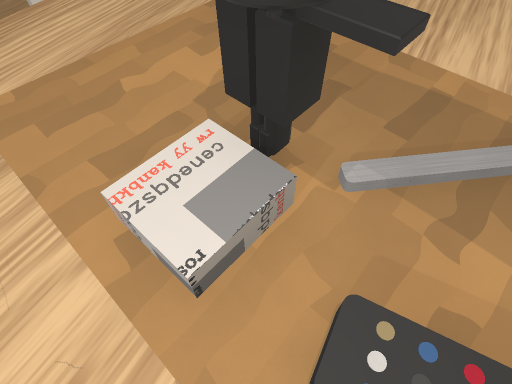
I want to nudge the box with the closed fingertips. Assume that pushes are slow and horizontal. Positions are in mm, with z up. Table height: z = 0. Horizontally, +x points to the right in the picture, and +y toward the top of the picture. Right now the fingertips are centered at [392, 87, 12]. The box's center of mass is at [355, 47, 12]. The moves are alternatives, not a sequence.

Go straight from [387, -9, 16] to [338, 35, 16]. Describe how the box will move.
It slides, and turns clockwise by about 35° (seen from above).

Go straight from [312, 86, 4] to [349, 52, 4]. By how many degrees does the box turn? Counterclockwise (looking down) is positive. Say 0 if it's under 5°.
0

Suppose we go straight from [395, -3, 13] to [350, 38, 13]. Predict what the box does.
It slides, and turns clockwise by about 10° (seen from above).

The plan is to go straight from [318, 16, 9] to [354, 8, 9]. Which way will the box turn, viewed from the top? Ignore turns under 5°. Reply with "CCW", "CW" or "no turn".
CCW

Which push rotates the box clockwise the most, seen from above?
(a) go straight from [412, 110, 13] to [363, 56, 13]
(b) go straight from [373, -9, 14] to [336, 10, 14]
(b)

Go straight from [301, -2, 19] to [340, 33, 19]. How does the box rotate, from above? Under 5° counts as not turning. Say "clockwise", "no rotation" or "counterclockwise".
no rotation

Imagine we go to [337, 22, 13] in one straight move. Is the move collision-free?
No

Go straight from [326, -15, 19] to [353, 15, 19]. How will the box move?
It slides, and turns counterclockwise by about 10° (seen from above).

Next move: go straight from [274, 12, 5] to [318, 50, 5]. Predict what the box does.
It slides, and turns clockwise by about 15° (seen from above).

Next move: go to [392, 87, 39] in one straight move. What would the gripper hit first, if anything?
Nothing

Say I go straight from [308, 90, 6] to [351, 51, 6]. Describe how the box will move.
It slides along with almost no turn.

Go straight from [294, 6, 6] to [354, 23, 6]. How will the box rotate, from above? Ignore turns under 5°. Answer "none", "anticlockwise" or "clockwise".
anticlockwise

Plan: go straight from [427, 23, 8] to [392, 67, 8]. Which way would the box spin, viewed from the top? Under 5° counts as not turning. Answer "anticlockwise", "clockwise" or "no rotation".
anticlockwise

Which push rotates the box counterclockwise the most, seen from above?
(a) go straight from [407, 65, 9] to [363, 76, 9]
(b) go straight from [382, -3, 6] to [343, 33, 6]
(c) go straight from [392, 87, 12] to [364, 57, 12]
(a)
